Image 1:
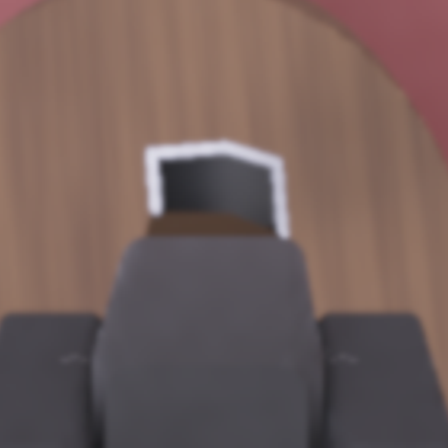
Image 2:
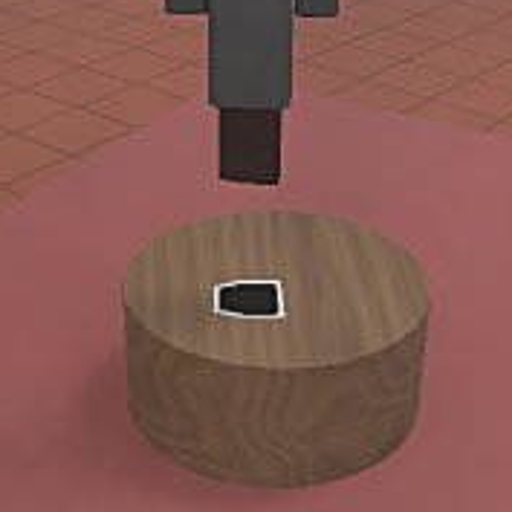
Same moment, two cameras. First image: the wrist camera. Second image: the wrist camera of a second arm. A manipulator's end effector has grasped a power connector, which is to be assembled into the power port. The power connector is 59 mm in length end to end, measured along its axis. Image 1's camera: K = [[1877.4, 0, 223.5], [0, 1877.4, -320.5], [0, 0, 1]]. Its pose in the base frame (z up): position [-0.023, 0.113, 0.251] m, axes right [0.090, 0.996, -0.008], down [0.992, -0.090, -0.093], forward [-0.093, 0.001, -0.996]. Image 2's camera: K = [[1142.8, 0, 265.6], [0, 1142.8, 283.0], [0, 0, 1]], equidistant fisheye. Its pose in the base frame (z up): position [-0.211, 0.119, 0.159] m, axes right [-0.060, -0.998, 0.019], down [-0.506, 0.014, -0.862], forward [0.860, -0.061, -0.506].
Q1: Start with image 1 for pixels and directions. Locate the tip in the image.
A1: [215, 280]
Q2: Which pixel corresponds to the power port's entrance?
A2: [218, 213]
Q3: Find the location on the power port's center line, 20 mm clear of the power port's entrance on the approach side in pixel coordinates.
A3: [216, 247]
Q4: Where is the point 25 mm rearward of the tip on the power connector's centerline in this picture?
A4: [212, 342]
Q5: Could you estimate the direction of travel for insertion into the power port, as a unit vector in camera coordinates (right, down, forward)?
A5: [0.01, 0.09, 1.00]
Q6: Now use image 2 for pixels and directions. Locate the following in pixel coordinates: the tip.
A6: [249, 171]
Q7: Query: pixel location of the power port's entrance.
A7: [248, 298]
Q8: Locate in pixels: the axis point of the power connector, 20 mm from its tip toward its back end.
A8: [251, 87]
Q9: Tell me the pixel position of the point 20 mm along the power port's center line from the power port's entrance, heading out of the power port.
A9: [249, 223]
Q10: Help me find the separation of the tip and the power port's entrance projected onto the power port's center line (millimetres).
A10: 32.9
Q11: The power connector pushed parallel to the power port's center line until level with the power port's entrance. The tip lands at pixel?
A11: [248, 297]
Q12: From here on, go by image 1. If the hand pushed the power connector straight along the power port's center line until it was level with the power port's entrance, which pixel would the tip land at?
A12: [218, 219]
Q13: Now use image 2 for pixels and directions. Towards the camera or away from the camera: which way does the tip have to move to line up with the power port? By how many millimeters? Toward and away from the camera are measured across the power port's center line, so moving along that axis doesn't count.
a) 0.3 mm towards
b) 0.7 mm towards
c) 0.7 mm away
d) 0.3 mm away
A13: b
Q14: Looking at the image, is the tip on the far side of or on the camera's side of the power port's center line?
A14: far side
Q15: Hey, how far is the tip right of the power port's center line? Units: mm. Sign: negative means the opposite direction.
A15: 0.0
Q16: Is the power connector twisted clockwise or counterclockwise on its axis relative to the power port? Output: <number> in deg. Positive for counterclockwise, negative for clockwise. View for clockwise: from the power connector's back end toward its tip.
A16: -5
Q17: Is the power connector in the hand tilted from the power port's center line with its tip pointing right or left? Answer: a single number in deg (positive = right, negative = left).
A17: 0
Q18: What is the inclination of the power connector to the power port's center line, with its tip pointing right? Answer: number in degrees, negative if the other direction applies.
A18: 0
